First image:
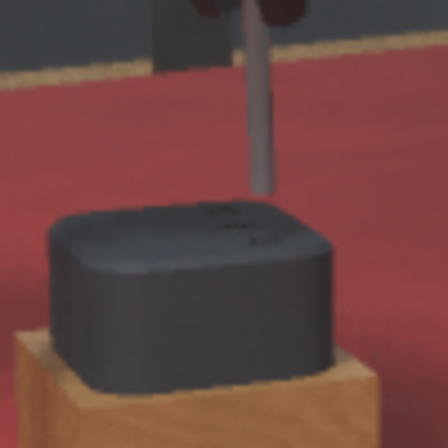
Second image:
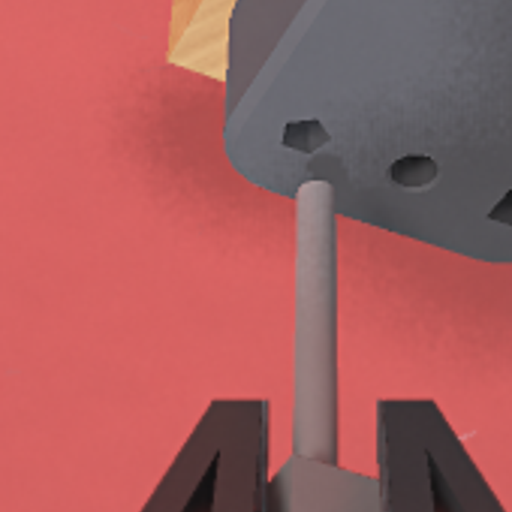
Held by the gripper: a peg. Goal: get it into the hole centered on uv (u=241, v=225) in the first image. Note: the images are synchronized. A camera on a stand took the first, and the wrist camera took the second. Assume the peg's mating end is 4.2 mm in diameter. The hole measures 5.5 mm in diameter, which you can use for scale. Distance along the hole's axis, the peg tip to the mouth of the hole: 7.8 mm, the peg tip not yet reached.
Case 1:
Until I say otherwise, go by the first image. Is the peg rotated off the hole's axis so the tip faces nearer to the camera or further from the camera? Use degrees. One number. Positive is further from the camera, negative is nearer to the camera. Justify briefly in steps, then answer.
If it were straight, the peg would be seen about 79° from end-on
It's seen about 76° from end-on
Its back end leans 79 - 76 = 3° nearer to the camera, so its tip points further from the camera
So: +3
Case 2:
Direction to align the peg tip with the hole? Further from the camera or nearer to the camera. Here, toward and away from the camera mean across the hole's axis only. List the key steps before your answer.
The first image: tip at [263, 193], hole at [241, 225]
The second image: tip at [316, 193], hole at [414, 174]
Let g be the gap along the axis, d the offset away from the first image's camera, and s the offset to the right in the first image
s ≈ 3.5 mm
In the first image it looks 5.2 mm out along the axis: 0.98 g + 0.2 d = 5.2
In the second image it looks -10.6 mm across the axis (right is positive): 0.66 d - 0.75 s = -10.6
Solving: g = 7.8 mm, d = -12.1 mm
So: further
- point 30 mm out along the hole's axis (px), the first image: [238, 47]
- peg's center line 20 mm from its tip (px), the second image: [315, 341]
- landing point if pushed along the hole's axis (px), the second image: [315, 141]
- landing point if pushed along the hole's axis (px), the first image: [263, 239]
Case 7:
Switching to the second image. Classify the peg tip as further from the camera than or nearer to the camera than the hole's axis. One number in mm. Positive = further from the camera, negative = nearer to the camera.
-6.2
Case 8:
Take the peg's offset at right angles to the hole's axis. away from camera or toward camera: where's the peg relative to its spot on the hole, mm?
toward camera, 6.2 mm
